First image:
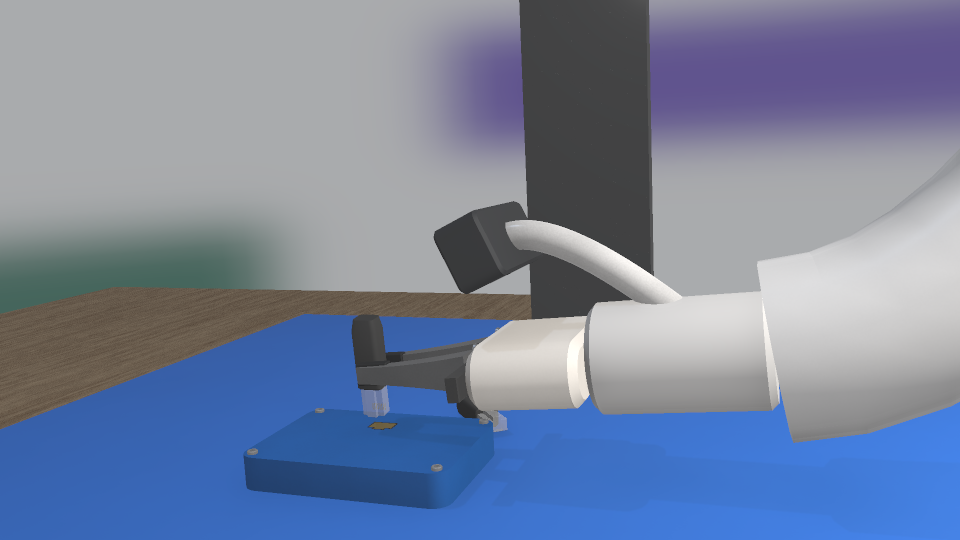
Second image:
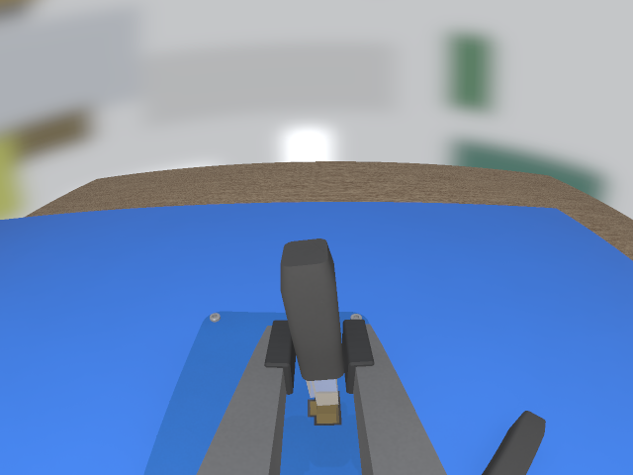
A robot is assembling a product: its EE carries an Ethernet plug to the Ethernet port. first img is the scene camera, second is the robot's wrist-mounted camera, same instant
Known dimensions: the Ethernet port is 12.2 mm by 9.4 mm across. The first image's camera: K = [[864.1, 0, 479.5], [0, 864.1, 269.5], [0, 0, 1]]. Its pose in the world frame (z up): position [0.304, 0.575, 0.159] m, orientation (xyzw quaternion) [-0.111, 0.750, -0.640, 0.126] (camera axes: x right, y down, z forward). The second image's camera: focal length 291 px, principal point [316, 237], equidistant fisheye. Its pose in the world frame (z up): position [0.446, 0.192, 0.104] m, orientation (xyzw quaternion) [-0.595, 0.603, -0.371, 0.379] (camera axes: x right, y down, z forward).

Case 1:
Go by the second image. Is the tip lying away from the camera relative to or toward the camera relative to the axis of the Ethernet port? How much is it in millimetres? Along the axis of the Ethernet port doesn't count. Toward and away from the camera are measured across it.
3.0 mm away
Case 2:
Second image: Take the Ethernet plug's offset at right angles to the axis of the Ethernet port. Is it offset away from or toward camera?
Away
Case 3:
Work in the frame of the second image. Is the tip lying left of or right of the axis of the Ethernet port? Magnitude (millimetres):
0.1 mm left
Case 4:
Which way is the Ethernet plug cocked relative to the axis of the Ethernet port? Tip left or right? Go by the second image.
Right
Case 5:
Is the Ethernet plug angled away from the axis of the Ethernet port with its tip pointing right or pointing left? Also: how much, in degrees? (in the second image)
6 deg right
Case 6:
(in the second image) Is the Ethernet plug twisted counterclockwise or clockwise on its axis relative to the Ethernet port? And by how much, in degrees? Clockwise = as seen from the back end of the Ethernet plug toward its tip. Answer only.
0 deg
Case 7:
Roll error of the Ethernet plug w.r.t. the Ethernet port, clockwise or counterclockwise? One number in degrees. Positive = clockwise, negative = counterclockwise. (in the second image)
0
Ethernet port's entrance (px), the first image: [382, 425]
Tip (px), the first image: [376, 413]
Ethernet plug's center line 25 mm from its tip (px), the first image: [371, 367]
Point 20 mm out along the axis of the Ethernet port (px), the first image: [380, 387]
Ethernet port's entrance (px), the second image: [327, 407]
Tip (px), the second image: [327, 390]
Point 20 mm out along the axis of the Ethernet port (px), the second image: [328, 372]
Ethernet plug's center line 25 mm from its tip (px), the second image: [318, 339]
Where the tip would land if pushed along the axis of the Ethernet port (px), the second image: [327, 400]
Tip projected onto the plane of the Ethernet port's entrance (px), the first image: [377, 424]
